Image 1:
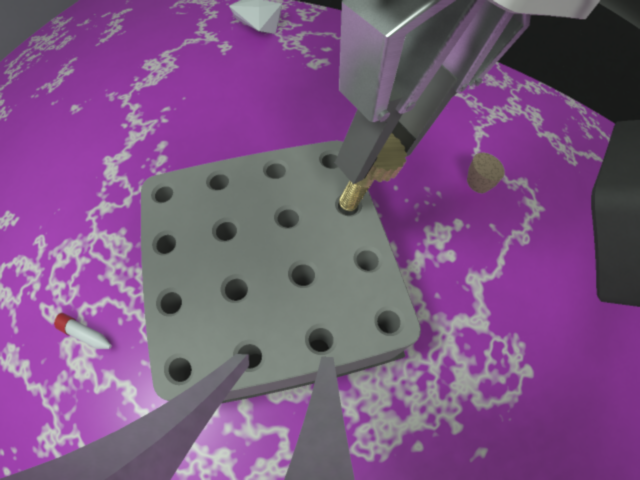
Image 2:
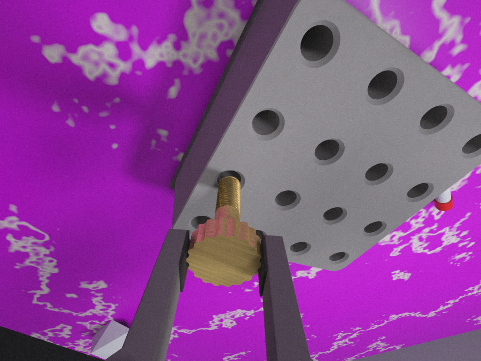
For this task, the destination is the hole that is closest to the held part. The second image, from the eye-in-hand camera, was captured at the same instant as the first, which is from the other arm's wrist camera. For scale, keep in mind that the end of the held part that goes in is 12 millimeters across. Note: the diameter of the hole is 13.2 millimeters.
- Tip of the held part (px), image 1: (348, 202)
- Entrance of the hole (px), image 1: (348, 204)
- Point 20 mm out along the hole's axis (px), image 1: (352, 185)
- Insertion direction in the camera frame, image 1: [-0.05, 0.47, 0.88]
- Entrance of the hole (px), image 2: (229, 182)
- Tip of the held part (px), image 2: (229, 184)
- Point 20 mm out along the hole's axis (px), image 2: (233, 209)
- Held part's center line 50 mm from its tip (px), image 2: (224, 254)
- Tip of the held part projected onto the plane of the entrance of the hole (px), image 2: (229, 183)
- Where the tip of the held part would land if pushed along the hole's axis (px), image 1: (347, 204)
